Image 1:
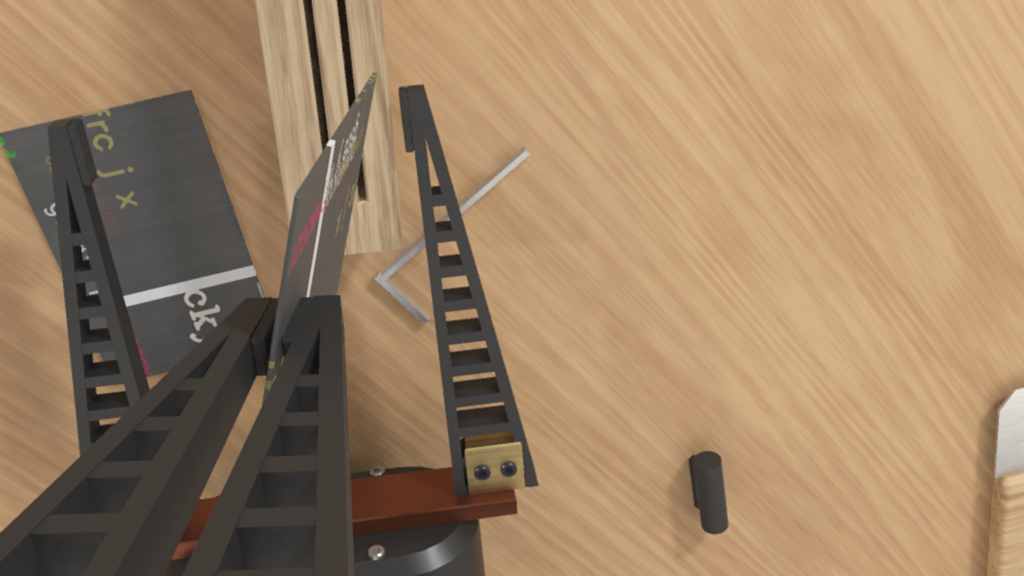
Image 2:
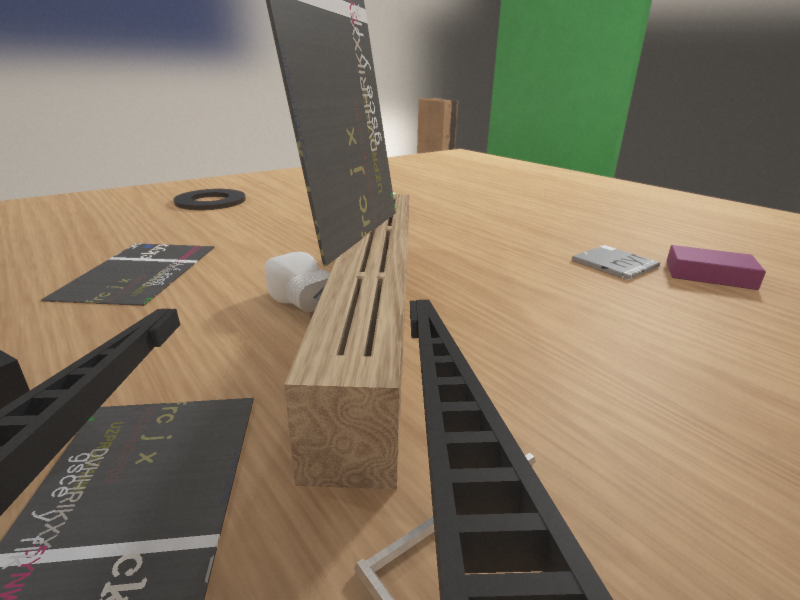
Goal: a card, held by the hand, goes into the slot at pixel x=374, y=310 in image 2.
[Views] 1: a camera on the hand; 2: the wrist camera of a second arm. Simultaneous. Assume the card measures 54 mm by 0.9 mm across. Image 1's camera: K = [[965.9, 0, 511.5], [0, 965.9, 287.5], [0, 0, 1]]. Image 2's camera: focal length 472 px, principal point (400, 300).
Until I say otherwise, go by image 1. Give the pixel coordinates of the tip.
(354, 187)
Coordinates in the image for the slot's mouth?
(351, 100)
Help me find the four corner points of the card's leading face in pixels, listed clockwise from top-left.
(372, 78), (376, 79), (338, 286), (334, 285)
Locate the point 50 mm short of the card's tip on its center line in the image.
(314, 271)
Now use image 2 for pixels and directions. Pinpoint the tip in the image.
(365, 235)
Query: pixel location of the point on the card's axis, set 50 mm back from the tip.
(331, 40)
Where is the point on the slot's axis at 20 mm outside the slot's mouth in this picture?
(374, 254)
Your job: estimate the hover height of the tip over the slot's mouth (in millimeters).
30.1 mm
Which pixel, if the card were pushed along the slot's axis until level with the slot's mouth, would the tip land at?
(367, 326)
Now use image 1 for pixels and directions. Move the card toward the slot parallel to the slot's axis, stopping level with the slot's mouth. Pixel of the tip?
(351, 144)
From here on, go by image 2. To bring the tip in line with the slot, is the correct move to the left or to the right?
Right
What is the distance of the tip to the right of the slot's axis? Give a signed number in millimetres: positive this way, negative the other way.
-2.4
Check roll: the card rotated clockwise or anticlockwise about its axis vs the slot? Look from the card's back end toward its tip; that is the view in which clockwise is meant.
Clockwise
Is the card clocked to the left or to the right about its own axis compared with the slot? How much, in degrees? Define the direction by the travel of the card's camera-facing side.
Left, 15.4°
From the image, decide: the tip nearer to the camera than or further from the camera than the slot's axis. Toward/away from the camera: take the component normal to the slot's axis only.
Nearer
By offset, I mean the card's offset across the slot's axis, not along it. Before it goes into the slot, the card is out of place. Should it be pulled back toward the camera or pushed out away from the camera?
Pushed out
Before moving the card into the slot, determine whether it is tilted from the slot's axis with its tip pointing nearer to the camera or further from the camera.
Nearer
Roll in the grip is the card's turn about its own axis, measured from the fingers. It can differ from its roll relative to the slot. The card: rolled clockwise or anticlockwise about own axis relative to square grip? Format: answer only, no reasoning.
Clockwise
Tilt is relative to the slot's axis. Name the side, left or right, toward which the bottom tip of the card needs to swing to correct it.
left
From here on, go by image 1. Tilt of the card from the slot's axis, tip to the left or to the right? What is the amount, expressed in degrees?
Right, 9.5°
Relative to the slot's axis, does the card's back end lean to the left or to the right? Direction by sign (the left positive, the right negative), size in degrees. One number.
9.5
